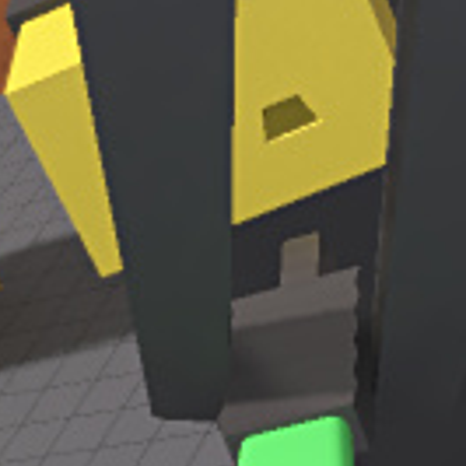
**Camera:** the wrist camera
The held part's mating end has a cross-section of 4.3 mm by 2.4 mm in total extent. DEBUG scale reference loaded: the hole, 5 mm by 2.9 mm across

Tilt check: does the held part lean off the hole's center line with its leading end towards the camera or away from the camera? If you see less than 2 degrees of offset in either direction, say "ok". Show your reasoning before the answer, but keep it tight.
Leading end at [306, 249]
20 mm back along its center line: [298, 397]
If it were straight, that would be at [311, 378]
The difference has a component of 19.2 px away from the camera
At about 12.39 px/mm, that's 19.2 / 12.39 = 1.5 mm
Its back end leans asin(1.5 / 20) = 4° that way, so its leading end points towards the camera
Answer: towards
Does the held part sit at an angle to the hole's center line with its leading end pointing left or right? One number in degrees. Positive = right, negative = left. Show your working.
Leading end at [306, 249]
20 mm back along its center line: [298, 397]
If it were straight, that would be at [311, 378]
The difference has a component of 13.4 px left
At about 14.26 px/mm, that's 13.4 / 14.26 = 0.9 mm
Its back end leans asin(0.9 / 20) = 3° that way, so its leading end points right
Answer: 3
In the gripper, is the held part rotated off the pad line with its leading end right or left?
right
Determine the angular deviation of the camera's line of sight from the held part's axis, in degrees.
31
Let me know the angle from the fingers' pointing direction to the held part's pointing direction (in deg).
77
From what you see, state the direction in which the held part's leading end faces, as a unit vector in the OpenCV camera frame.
[0.04, -0.65, 0.76]
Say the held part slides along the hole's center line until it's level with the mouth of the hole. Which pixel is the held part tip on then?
[300, 120]
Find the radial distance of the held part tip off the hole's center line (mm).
1.3
